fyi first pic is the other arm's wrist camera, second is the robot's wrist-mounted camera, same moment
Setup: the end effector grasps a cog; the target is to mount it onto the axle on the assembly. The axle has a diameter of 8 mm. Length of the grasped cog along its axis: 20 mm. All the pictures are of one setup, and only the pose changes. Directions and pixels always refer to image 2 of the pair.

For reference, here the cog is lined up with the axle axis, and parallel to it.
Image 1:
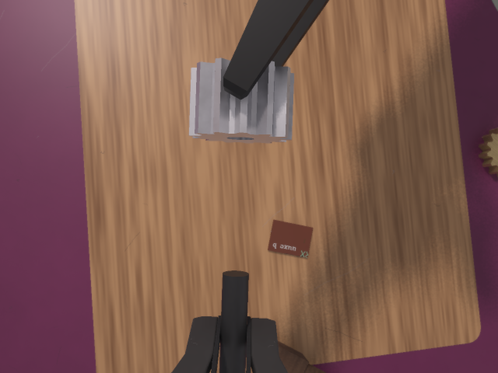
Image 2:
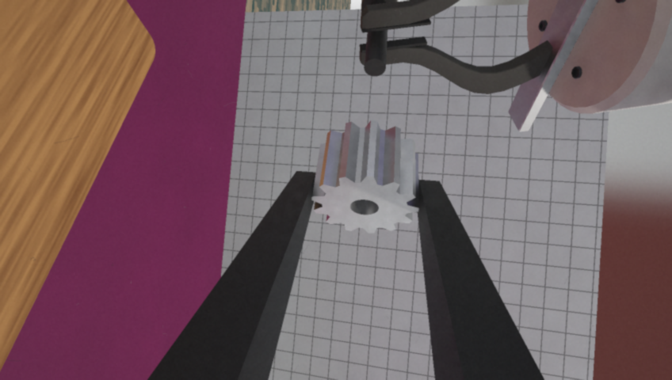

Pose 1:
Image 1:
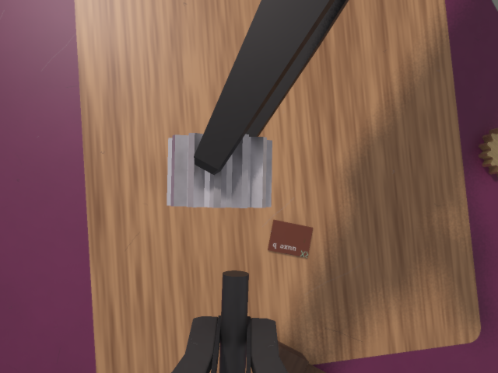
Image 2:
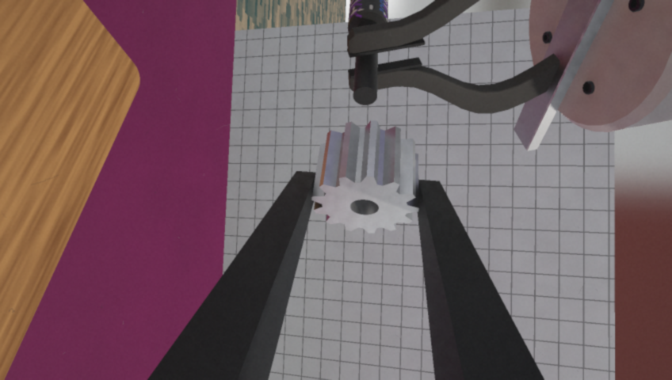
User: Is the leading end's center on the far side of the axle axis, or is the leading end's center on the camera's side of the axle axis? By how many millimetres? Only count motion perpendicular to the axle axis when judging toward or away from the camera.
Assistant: far side, 5.4 mm

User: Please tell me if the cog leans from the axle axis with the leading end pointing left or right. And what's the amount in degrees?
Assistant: right, 2°

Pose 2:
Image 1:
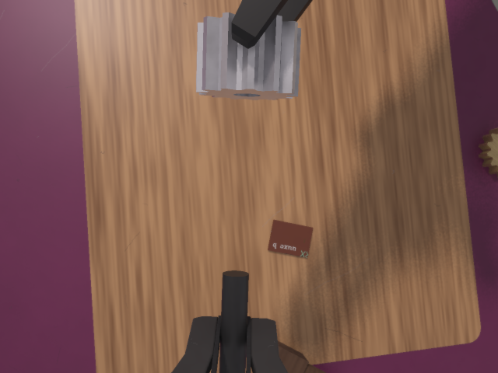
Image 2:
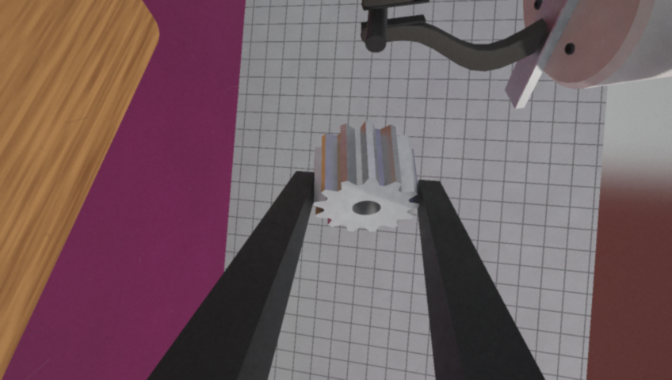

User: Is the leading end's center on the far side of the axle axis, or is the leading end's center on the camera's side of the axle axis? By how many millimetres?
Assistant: camera's side, 1.5 mm

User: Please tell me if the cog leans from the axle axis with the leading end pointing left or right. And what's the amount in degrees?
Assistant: left, 6°

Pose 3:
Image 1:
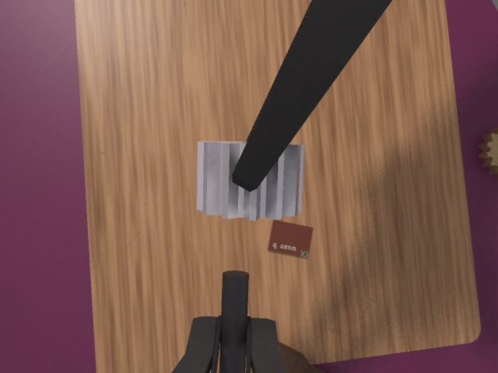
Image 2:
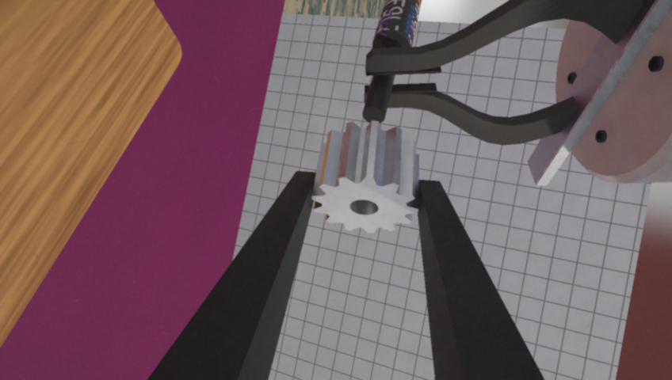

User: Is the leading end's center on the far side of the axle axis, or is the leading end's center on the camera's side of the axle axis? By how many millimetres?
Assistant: camera's side, 3.5 mm

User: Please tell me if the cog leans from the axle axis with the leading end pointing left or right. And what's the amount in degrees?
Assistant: left, 7°

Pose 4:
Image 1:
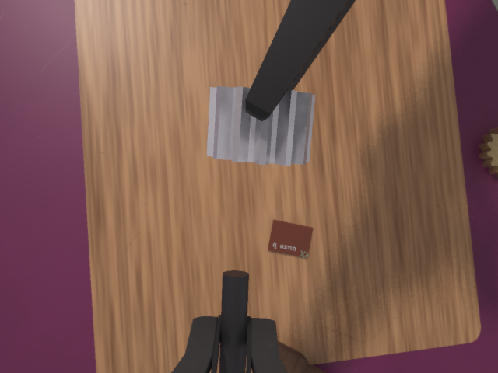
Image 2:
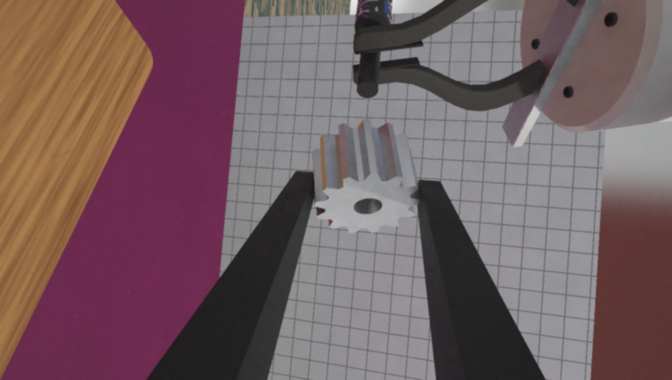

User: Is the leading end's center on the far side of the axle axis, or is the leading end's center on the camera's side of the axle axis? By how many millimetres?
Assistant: camera's side, 5.4 mm

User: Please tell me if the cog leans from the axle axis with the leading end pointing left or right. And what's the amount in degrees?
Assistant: left, 9°

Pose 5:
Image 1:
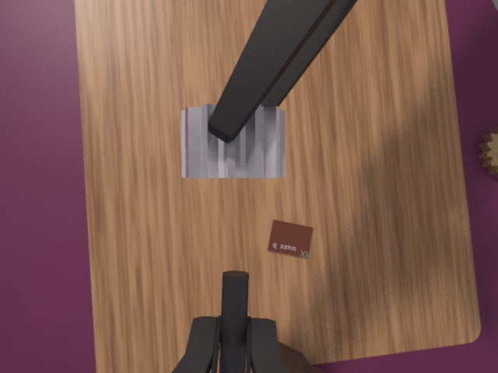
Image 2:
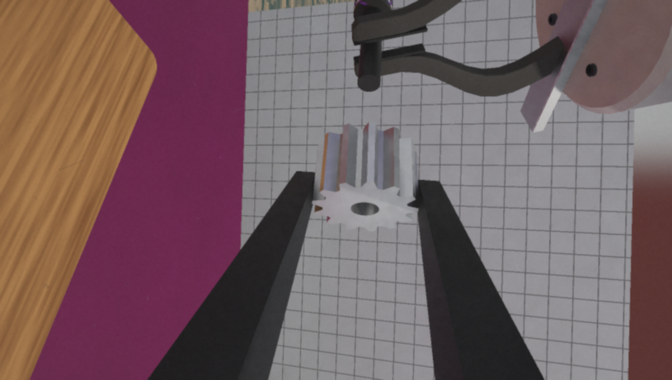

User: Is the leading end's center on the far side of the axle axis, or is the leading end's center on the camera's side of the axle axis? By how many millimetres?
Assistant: far side, 1.5 mm

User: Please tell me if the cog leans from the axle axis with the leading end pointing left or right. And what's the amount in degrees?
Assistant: left, 1°
